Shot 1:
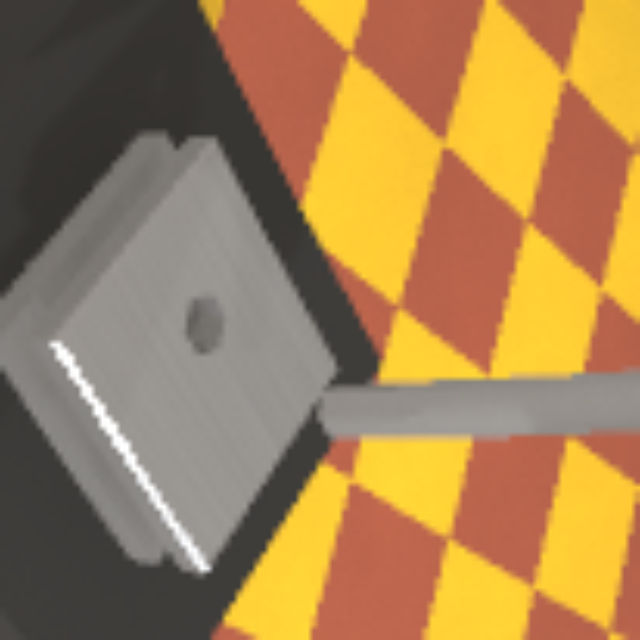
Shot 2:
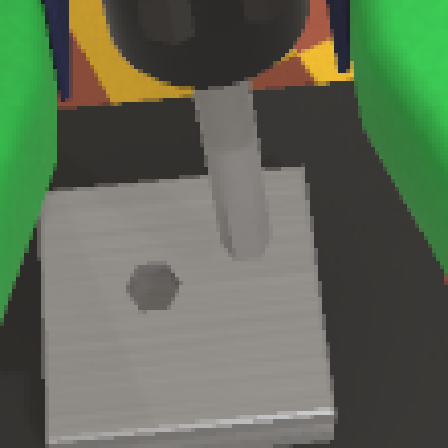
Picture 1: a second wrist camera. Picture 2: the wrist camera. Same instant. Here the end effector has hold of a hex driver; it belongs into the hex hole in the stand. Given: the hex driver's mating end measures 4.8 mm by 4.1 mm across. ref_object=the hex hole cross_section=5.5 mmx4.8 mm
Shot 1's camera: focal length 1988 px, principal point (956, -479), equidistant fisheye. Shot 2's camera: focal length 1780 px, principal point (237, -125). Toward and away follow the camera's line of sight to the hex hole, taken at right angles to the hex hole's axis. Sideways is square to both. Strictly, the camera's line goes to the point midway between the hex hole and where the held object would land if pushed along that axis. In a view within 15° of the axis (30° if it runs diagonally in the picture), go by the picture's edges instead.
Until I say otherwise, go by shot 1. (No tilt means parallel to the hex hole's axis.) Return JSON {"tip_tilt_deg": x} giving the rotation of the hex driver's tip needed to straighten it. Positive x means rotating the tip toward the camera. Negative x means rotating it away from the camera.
{"tip_tilt_deg": -2.5}

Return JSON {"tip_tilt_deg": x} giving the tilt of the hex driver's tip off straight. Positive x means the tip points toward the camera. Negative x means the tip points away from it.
{"tip_tilt_deg": 2.5}

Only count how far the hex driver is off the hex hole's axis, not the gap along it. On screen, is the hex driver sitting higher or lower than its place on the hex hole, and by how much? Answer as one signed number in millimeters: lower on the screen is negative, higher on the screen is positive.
-6 mm

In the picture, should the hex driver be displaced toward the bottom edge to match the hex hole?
No

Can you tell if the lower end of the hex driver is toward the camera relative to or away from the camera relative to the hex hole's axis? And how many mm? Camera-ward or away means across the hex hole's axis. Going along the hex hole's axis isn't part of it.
Away, 7 mm

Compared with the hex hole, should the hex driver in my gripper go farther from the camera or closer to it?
It should go closer to the camera.
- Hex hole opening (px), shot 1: (205, 324)
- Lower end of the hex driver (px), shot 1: (330, 411)
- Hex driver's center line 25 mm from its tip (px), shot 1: (599, 402)
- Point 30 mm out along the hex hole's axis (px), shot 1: (512, 354)
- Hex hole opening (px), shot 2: (153, 286)
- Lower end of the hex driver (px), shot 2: (246, 241)
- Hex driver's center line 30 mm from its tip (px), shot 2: (217, 59)
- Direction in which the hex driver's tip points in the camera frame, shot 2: [0.08, 0.65, 0.76]
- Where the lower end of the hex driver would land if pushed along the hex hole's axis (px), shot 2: (248, 274)
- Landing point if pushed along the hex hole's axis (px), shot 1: (252, 401)
